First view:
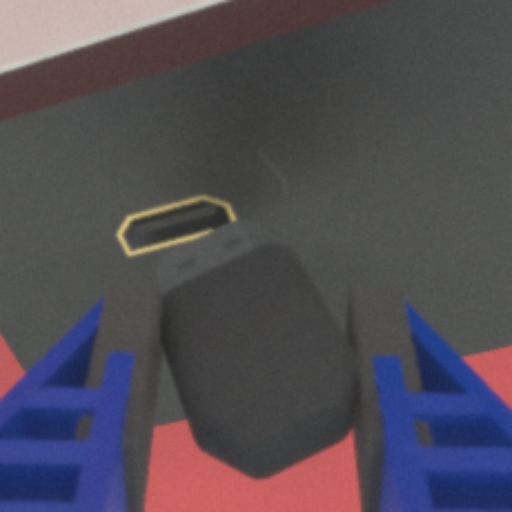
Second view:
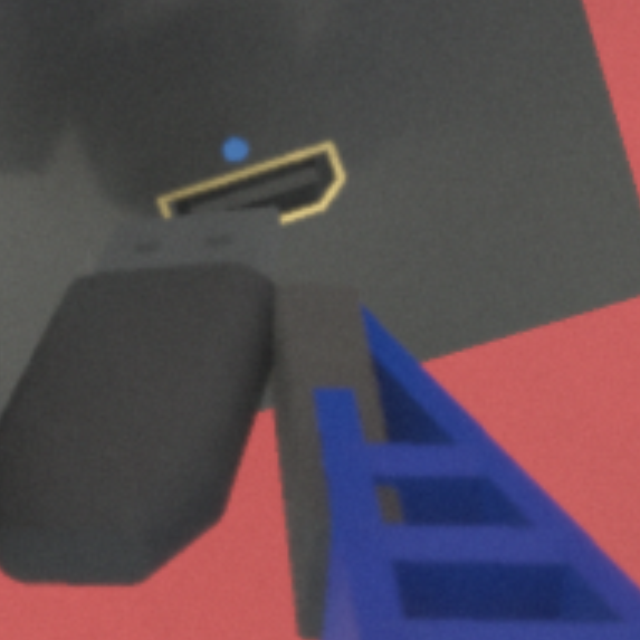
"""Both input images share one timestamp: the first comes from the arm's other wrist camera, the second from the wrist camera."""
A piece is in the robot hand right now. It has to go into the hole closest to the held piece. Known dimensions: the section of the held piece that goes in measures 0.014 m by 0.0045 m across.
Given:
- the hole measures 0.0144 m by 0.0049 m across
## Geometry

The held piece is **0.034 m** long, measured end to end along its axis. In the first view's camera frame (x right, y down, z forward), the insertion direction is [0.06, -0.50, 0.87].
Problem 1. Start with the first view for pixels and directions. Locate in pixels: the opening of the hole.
[174, 223]
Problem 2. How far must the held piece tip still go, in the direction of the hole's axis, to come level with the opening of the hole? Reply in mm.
5.0 mm
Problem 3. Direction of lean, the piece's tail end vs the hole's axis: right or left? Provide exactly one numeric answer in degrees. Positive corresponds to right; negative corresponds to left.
18
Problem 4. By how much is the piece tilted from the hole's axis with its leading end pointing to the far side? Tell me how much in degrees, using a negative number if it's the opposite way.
9
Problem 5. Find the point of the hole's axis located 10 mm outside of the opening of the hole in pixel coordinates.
[166, 276]
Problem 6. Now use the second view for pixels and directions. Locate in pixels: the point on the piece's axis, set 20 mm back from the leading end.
[132, 403]
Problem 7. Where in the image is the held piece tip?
[204, 234]
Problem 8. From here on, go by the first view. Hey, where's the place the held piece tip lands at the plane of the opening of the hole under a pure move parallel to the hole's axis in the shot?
[209, 222]
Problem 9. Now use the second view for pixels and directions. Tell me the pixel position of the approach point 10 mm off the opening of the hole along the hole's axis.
[267, 265]
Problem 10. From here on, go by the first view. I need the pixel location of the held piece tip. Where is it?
[207, 248]
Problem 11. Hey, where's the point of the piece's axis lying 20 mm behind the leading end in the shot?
[253, 349]
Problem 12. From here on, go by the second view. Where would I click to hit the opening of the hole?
[254, 198]
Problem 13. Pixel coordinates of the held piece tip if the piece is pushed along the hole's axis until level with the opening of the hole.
[200, 202]
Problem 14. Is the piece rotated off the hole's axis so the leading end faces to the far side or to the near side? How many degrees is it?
3 degrees to the near side
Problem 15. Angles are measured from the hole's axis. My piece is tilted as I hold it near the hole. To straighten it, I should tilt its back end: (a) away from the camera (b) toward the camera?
b
